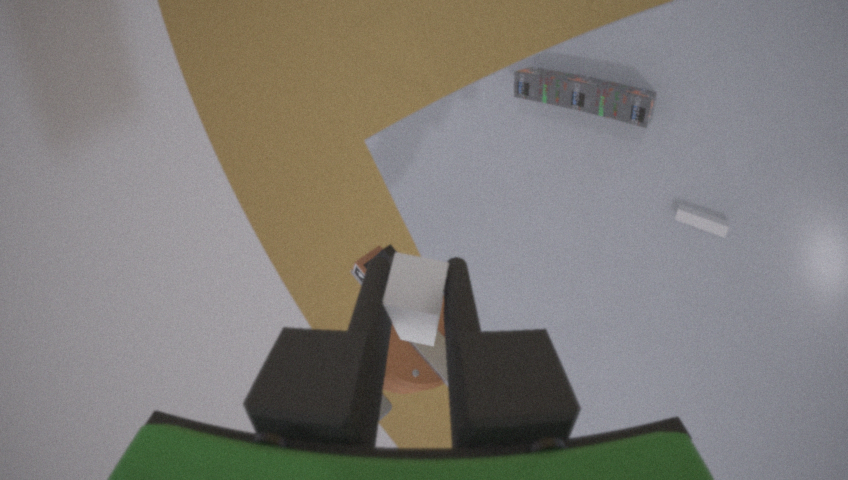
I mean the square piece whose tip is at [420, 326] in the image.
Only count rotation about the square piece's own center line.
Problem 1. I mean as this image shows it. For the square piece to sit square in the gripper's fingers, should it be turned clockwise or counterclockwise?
counterclockwise
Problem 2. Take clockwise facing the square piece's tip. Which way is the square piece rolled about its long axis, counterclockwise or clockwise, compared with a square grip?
counterclockwise
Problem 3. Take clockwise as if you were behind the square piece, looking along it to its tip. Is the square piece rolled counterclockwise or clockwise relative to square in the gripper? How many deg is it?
12° clockwise
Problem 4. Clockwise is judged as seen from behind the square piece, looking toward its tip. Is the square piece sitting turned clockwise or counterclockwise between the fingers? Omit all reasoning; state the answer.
clockwise
